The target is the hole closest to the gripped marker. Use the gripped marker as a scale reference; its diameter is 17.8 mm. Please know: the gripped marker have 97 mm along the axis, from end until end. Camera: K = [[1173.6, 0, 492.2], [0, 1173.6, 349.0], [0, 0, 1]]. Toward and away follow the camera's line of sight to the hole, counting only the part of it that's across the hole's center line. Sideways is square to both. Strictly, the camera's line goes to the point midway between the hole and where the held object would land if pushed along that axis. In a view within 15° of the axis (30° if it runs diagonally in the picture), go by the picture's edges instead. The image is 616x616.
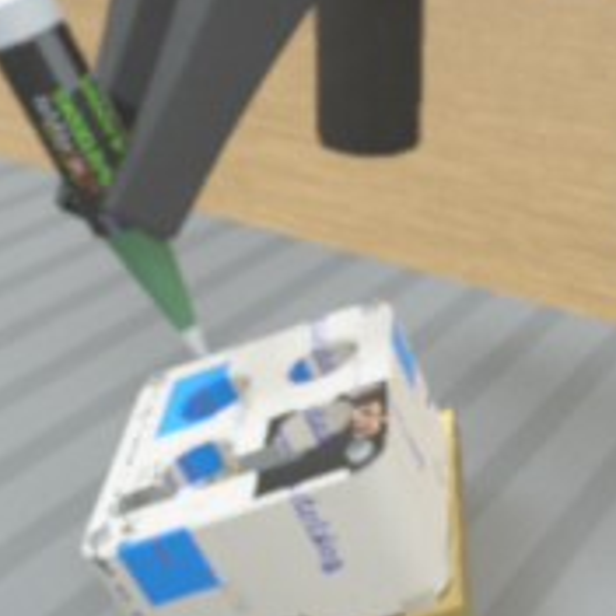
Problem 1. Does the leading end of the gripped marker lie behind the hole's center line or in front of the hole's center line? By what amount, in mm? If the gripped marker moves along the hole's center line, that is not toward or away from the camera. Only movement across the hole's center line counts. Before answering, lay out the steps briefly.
Leading end at (205, 359), hole at (214, 395)
Gap along the axis ≈ 8.8 mm
Pushed straight in, it lands at (220, 387)
Its miss has a component of 4.2 px away from the viewer
Scale that way ≈ 1.62 px/mm
Offset = 4.2 / 1.62 = 2.6 mm
Answer: Behind, 2.6 mm
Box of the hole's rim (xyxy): [179, 373, 249, 419]
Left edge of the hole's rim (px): (179, 414)
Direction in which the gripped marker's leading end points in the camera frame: [0.33, 0.82, 0.47]
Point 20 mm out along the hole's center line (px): (178, 331)
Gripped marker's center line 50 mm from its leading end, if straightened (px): (109, 185)
